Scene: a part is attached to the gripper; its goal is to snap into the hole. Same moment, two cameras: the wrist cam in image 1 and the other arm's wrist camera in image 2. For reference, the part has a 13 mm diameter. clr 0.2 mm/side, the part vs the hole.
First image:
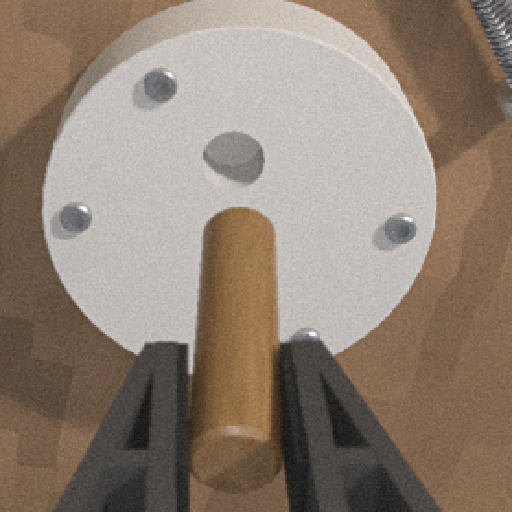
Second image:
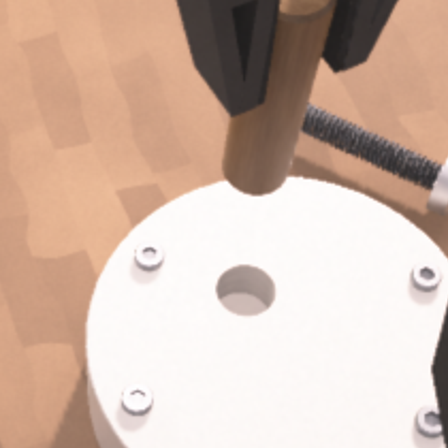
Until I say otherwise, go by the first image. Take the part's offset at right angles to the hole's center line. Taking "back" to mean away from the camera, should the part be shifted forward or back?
back

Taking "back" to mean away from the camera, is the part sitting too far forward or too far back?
too far forward

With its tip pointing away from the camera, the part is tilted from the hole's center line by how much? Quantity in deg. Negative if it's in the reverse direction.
-6

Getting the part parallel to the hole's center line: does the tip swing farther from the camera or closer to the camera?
Farther

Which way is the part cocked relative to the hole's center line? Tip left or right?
Right

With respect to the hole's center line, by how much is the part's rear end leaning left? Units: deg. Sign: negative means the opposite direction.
3

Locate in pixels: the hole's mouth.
(233, 161)

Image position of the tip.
(239, 235)

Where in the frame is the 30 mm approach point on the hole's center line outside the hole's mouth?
(237, 227)

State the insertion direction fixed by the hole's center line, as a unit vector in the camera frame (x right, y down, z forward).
[0.00, -0.54, 0.84]

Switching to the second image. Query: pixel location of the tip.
(255, 168)

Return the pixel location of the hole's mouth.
(245, 290)

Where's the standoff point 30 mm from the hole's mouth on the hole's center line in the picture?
(260, 212)

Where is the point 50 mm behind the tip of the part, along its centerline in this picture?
(291, 4)

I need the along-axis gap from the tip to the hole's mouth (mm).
40 mm

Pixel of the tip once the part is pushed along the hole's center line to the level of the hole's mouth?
(237, 277)

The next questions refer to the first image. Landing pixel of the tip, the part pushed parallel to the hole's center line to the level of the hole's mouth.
(233, 144)
